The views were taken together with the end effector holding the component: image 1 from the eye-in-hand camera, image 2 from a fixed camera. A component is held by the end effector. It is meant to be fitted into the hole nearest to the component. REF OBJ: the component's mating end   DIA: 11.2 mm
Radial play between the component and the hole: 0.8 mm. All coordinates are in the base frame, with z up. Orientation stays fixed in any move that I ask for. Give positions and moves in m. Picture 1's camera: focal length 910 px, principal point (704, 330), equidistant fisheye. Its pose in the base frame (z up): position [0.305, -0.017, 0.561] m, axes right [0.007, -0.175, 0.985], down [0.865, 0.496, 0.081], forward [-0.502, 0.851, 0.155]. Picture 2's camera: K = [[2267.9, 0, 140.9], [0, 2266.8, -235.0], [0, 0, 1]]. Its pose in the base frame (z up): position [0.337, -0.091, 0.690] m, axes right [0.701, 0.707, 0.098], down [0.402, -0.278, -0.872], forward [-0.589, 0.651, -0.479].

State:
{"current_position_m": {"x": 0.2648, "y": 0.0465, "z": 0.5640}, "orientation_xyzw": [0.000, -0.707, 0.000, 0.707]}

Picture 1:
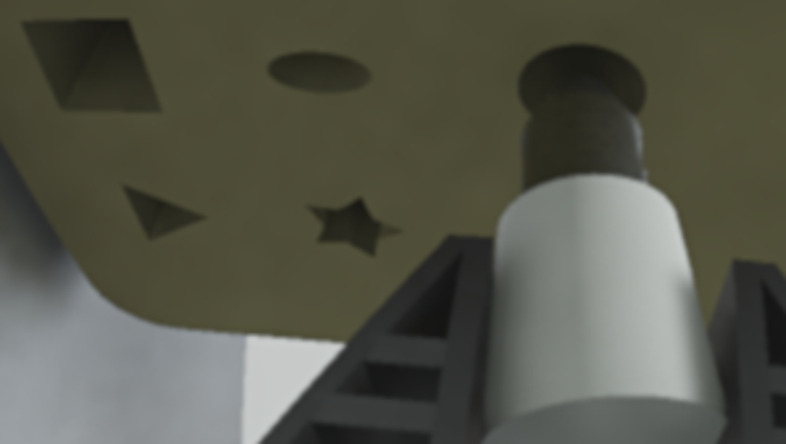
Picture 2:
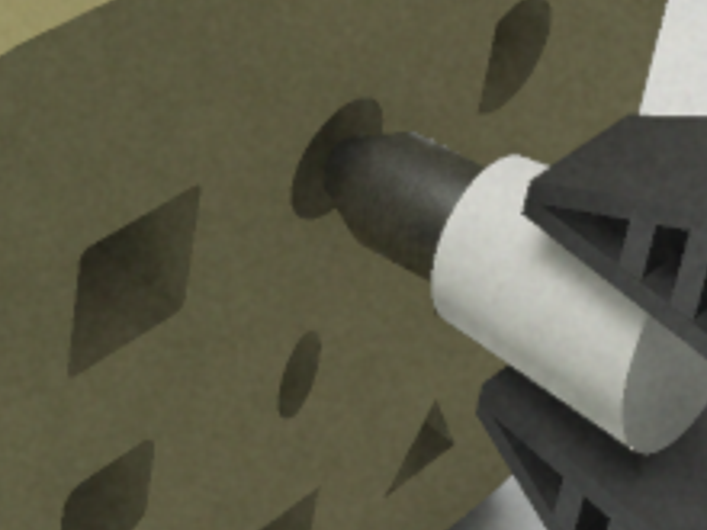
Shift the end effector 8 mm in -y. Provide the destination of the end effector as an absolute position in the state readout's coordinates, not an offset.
{"x": 0.2648, "y": 0.0385, "z": 0.5640}
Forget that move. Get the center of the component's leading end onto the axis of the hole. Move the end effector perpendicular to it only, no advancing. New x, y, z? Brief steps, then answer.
Now at {"x": 0.2648, "y": 0.0465, "z": 0.5640}
Move by {"x": 0.0000, "y": 0.0000, "z": 0.0004}
x: 0.2648 + 0.0000 = 0.2648
y: 0.0465 + 0.0000 = 0.0465
z: 0.5640 + 0.0004 = 0.5644
=> {"x": 0.2648, "y": 0.0465, "z": 0.5644}
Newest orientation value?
[0.000, -0.707, 0.000, 0.707]
